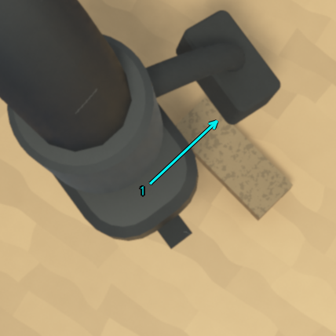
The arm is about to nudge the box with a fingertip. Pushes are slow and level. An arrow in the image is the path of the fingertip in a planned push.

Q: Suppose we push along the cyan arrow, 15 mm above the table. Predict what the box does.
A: It slides, and turns clockwise by about 30° (seen from above).
